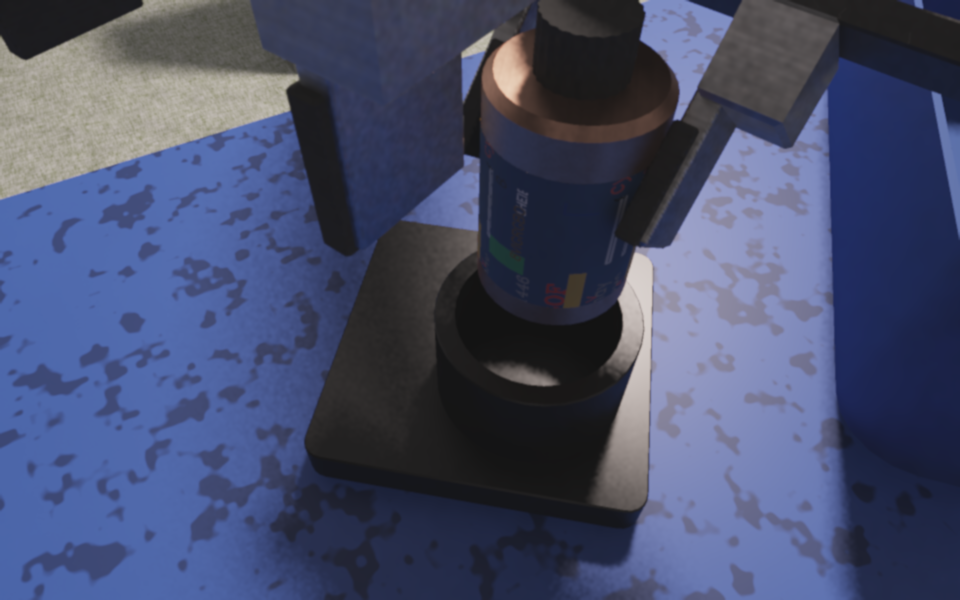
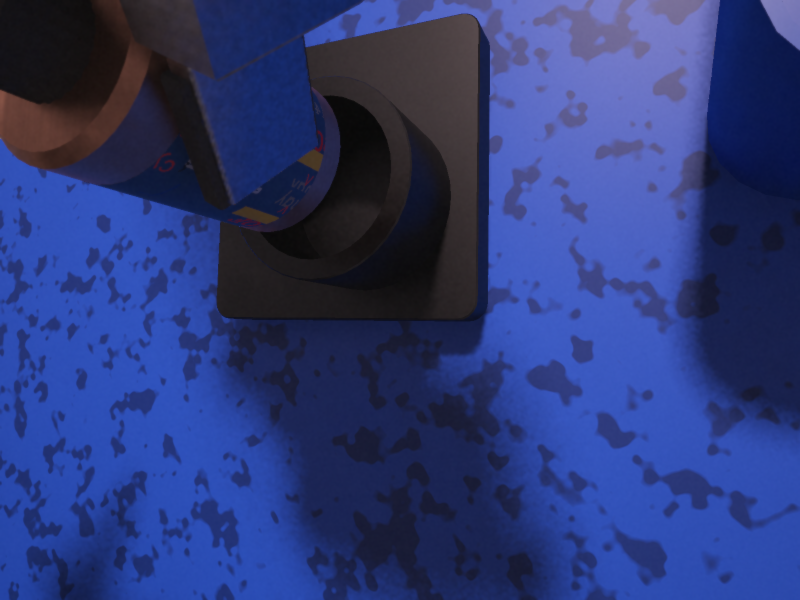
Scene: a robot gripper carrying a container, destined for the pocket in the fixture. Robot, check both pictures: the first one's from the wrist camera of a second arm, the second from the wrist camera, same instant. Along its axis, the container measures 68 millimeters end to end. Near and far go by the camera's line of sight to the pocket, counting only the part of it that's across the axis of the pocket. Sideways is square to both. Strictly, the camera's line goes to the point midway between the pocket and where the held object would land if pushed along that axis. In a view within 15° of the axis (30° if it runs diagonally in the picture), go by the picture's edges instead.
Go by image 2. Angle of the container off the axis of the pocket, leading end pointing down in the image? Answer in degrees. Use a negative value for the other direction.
0
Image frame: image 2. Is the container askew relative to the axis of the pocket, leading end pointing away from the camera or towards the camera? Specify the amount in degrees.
0°
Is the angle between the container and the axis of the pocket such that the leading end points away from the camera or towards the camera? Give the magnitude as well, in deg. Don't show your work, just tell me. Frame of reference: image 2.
0°
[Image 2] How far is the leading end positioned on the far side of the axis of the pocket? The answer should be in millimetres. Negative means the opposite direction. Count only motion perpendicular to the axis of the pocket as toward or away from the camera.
-1.7
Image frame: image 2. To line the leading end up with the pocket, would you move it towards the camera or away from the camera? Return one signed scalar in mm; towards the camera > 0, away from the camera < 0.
-1.7
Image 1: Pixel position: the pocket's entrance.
(538, 313)
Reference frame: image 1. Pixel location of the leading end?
(550, 270)
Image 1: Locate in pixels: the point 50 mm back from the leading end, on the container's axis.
(577, 98)
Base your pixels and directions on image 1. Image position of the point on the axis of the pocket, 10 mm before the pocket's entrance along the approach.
(542, 289)
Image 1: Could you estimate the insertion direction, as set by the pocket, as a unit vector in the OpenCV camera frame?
[-0.02, 0.62, 0.78]
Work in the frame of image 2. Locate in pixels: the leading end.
(277, 158)
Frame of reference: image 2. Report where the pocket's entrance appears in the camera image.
(315, 176)
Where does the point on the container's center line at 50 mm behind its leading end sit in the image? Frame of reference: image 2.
(89, 63)
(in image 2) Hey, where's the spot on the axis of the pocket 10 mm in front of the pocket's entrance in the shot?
(294, 166)
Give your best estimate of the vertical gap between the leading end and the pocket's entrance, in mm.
19.0 mm
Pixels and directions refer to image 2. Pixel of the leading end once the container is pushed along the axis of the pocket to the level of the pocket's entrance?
(319, 179)
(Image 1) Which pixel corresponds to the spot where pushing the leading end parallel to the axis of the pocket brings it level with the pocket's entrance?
(543, 316)
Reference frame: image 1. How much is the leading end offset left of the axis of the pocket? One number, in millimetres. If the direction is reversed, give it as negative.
-1.5
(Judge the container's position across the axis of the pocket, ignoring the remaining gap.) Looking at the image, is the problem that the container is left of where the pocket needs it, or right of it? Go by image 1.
It's right of it.
